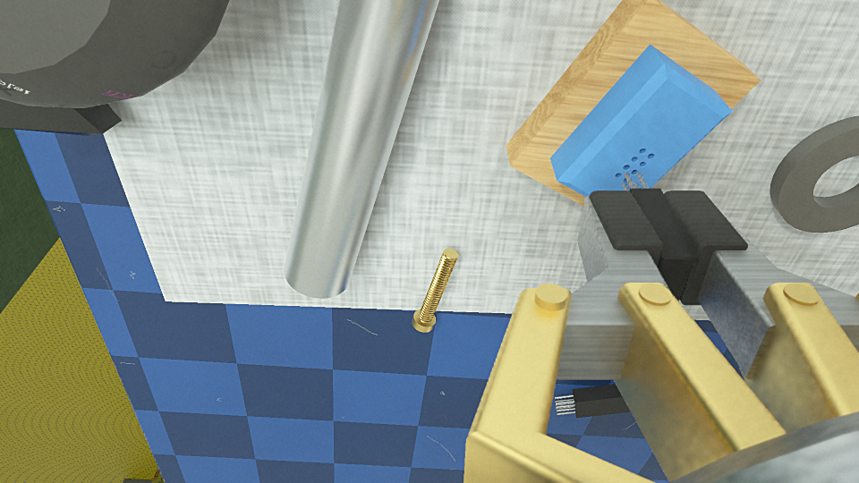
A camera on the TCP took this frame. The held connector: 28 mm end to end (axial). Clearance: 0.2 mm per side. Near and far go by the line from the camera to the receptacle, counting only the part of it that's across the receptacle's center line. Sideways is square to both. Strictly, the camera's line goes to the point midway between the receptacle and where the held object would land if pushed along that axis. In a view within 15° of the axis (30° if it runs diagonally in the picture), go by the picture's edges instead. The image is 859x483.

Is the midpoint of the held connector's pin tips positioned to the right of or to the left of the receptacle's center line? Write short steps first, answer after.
Tip at (628, 189), receptacle at (634, 166)
Gap along the axis ≈ 8.8 mm
Pushed straight in, it lands at (618, 166)
Its miss has a component of 15.0 px left
Scale that way ≈ 4.68 px/mm
Offset = 15.0 / 4.68 = 3.2 mm
Answer: Left
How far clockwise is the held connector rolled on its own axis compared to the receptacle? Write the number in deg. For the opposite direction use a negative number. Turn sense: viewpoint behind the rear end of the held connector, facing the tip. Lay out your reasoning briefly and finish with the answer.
Across its tip, its midline runs from (620, 189) to (636, 189)
Matched to the receptacle, that would run from (622, 185) to (634, 192)
So it's rolled about 31° counterclockwise
Answer: -31
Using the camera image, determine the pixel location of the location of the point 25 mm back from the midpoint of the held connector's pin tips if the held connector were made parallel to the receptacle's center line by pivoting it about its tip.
(665, 268)
